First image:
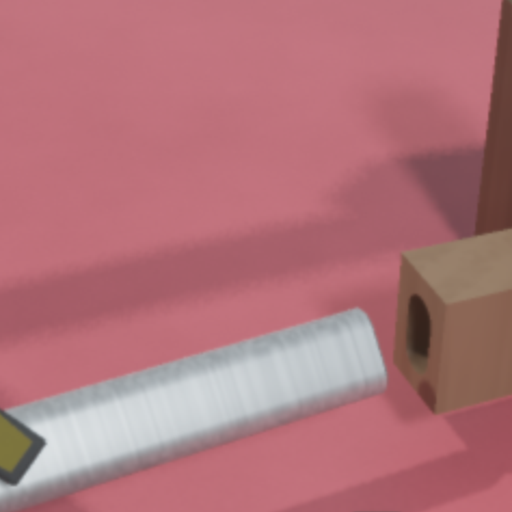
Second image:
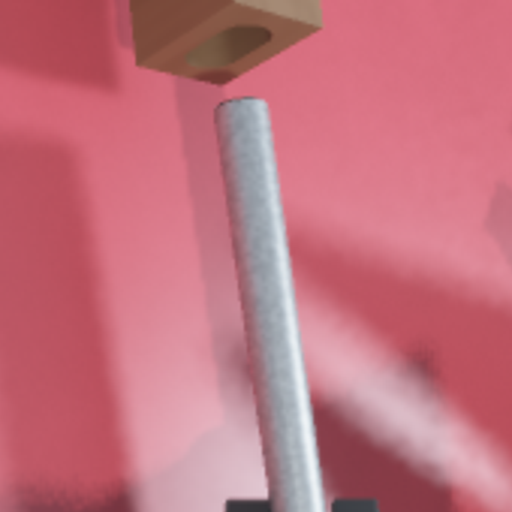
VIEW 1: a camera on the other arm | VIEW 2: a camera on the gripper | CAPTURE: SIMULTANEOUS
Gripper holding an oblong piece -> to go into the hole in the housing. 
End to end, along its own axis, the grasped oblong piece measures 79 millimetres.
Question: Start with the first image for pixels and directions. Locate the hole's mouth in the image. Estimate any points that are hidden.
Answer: (418, 334)
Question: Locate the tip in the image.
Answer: (371, 350)
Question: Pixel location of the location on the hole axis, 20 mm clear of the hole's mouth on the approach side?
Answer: (302, 362)
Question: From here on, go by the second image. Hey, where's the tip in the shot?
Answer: (240, 112)
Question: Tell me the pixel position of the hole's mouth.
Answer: (227, 47)
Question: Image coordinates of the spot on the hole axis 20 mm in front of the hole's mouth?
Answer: (243, 194)
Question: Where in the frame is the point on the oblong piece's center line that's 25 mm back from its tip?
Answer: (267, 297)
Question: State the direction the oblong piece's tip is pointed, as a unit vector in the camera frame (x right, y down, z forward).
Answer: [-0.14, -0.99, -0.03]
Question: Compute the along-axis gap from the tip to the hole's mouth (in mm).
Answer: 8.7
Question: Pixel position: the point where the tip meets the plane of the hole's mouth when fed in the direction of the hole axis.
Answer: (234, 49)
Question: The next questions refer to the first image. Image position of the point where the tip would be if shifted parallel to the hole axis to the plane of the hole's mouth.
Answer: (421, 338)
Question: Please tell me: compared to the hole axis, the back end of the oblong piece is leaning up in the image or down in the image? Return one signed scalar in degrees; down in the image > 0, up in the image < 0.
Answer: 3
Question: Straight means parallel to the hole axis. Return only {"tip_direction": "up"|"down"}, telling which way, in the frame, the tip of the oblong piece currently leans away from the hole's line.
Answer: {"tip_direction": "up"}
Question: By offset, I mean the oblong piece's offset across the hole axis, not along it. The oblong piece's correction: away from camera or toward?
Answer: Away from the camera.
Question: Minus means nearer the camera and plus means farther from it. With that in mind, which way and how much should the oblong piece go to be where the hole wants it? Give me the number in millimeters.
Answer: +0.8 mm
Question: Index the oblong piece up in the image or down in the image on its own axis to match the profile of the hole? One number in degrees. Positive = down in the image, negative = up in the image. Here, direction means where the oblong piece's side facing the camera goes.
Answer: 41
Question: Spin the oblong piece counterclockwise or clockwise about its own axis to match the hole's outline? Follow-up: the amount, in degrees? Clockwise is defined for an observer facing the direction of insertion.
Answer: 41° clockwise
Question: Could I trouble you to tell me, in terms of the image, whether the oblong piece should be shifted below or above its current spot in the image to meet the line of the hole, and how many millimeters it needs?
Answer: Above, 0.7 mm
